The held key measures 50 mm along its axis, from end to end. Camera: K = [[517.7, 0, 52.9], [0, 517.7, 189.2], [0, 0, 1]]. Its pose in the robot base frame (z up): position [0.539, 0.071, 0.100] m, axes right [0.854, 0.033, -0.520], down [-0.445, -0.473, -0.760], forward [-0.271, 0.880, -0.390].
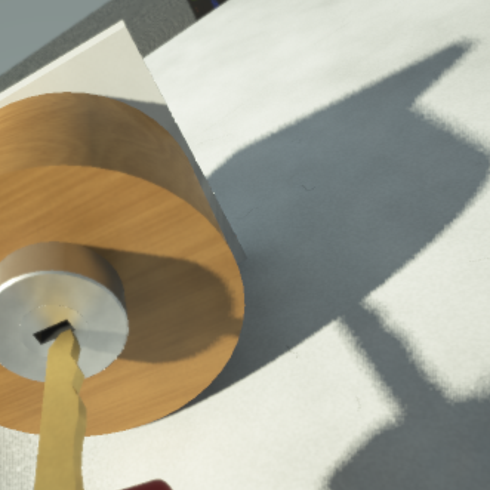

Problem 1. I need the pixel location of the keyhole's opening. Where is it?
(53, 332)

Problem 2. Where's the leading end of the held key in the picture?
(69, 335)

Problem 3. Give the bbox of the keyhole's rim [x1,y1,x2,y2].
[32, 318, 75, 344]

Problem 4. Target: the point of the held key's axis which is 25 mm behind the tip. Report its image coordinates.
(62, 462)

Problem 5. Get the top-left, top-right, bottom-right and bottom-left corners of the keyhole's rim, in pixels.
(32, 334), (66, 318), (75, 329), (41, 344)

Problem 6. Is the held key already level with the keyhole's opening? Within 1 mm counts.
Yes

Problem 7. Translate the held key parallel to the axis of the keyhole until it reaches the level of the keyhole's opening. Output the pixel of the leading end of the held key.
(69, 334)

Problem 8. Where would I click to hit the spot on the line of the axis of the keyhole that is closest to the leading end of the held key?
(53, 332)

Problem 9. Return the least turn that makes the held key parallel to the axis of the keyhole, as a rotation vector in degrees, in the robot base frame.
[2, 0, 1]

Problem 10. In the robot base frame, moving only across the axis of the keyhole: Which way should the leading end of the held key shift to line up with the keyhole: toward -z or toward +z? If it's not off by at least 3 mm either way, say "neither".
neither

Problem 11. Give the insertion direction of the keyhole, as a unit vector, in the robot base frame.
[0.00, 1.00, 0.00]

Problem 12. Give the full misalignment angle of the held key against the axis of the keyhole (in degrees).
2 degrees
